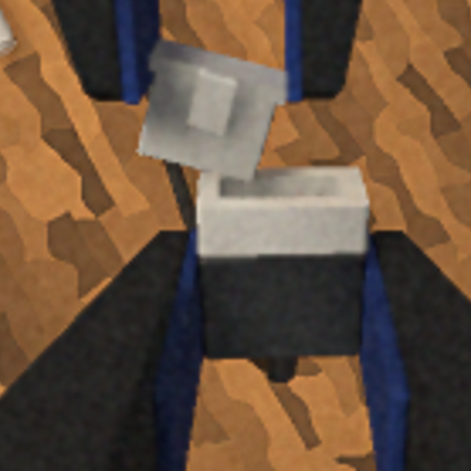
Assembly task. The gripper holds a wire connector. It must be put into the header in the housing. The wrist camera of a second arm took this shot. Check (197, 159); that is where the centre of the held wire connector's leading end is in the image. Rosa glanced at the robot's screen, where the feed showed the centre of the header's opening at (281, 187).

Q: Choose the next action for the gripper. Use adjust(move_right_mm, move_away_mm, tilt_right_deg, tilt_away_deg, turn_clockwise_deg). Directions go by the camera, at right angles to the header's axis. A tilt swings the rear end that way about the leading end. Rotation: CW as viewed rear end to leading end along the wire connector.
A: adjust(10.8, -3.9, -15, 6, -5)
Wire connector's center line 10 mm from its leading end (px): (214, 94)
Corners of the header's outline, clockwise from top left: (218, 178), (341, 175), (346, 196), (217, 198)
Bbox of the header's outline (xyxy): [217, 175, 346, 198]
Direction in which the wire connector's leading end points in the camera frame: [-0.26, 0.84, 0.47]
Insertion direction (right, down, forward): [0.00, 0.92, 0.40]
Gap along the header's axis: 2.3 mm
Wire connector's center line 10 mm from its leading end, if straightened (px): (195, 88)
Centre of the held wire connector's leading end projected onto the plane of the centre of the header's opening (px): (198, 175)
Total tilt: 15.8°
